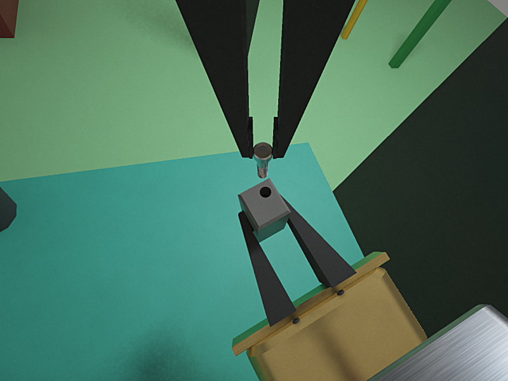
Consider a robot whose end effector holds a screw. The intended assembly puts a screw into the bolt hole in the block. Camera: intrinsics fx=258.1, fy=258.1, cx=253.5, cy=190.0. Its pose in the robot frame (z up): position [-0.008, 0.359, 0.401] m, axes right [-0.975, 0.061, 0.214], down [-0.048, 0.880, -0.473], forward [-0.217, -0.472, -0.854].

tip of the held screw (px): (262, 173)
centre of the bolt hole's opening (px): (265, 192)
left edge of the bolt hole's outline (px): (259, 191)
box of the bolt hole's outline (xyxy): [259, 186, 271, 197]
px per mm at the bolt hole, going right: 1.6
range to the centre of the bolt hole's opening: 16.6 cm
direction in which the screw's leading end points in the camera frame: [0.03, 0.34, 0.94]
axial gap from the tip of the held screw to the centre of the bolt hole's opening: 24.3 mm
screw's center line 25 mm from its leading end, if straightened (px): (262, 152)
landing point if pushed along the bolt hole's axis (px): (262, 188)

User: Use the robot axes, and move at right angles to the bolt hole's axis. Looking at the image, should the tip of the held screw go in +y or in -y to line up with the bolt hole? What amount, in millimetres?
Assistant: +y, 2.3 mm

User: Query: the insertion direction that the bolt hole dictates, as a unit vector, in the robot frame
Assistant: [-0.25, -0.15, -0.96]

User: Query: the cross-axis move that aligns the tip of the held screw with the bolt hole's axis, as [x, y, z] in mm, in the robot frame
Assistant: [-1.8, 2.3, 0.1]

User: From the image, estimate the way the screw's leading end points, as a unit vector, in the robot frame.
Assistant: [-0.25, -0.15, -0.96]

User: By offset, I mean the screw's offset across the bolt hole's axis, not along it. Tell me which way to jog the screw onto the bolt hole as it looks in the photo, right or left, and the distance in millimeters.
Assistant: Right, 2.1 millimeters

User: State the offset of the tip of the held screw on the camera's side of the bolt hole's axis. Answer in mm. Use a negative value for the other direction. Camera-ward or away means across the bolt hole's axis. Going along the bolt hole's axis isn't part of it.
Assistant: -2.1
